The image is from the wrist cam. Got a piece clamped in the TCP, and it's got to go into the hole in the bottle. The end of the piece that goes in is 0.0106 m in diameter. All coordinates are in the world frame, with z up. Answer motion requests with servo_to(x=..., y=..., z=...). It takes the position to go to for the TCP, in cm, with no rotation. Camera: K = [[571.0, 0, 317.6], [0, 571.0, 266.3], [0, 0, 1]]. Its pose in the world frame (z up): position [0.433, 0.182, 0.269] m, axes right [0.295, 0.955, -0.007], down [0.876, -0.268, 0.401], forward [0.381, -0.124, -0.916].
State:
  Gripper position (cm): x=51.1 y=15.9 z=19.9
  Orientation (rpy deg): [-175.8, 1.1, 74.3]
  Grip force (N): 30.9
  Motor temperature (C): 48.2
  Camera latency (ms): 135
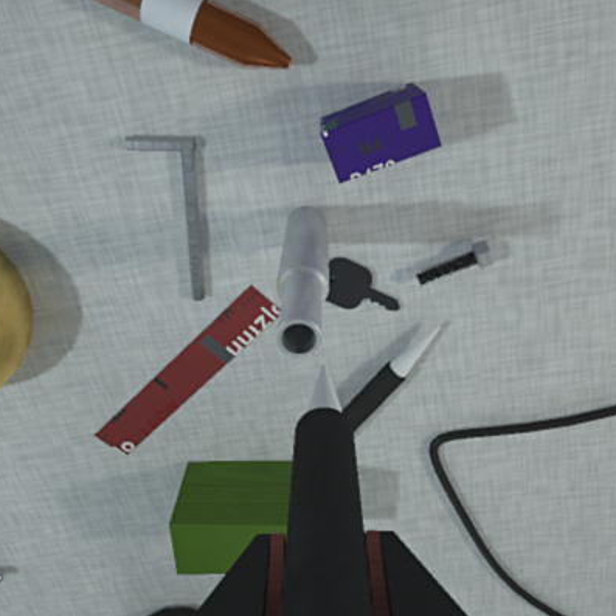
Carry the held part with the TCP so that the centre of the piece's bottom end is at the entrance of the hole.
servo_to(x=51.2, y=15.0, z=17.7)

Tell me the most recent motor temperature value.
48.2 C
